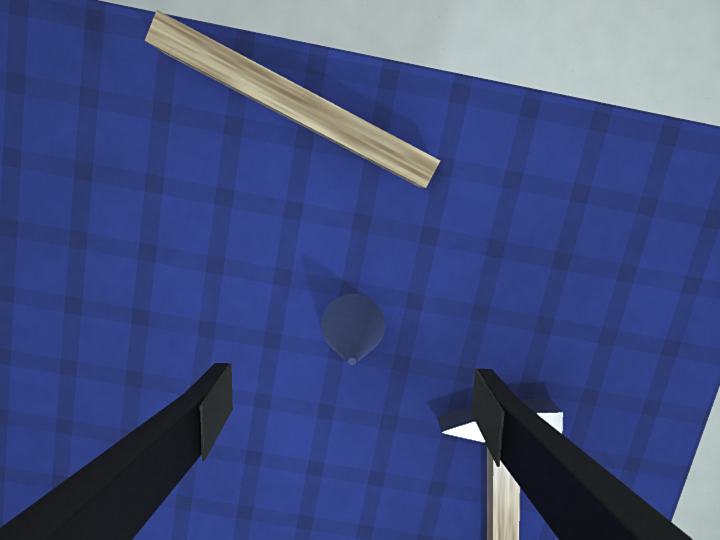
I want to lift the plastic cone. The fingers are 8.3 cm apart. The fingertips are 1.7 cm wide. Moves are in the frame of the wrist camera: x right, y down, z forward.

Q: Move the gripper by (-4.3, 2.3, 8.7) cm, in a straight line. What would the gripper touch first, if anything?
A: Nothing

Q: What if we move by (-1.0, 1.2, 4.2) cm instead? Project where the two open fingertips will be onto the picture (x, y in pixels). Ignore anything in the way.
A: (236, 390) and (427, 394)

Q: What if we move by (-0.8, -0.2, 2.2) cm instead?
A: (226, 368) and (438, 372)

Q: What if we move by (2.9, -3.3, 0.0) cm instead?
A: (315, 291) and (555, 297)

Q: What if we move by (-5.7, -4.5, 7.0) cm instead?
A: (156, 260) and (324, 264)

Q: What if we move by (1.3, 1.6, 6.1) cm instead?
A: (295, 388) and (469, 392)

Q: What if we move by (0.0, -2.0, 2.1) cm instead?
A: (246, 321) and (460, 326)
